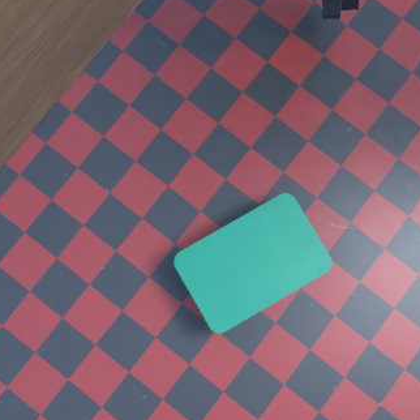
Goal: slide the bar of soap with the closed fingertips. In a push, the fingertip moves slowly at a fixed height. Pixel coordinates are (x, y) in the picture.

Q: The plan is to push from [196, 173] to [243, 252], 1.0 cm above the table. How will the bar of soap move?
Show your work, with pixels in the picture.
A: In the picture, it goes mostly down.
The center of mass is at [250, 263].
The push's line passes through the center of mass.
Pushing down, through the center of mass, slides it with almost no turn.
Answer: It slides along with almost no turn.
